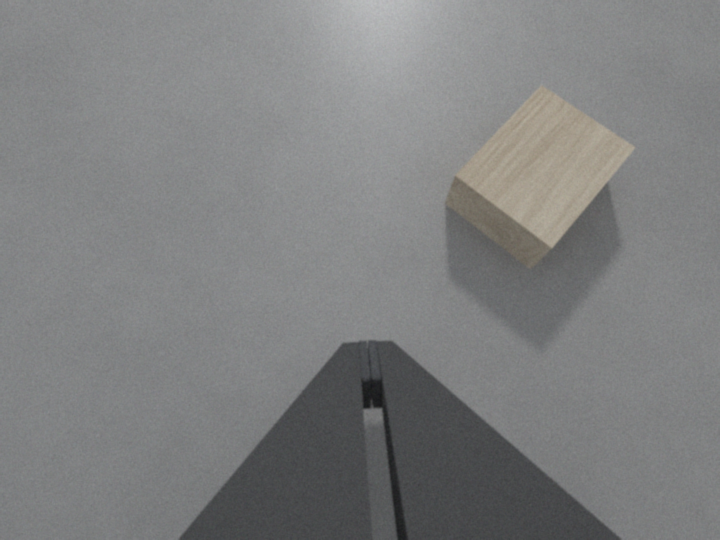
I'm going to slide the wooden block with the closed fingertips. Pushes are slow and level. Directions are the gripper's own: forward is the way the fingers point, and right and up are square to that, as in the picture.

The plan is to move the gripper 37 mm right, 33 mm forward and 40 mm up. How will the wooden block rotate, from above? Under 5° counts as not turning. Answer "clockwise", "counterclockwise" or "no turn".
clockwise

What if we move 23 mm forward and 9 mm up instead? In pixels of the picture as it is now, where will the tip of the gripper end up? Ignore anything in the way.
[363, 290]
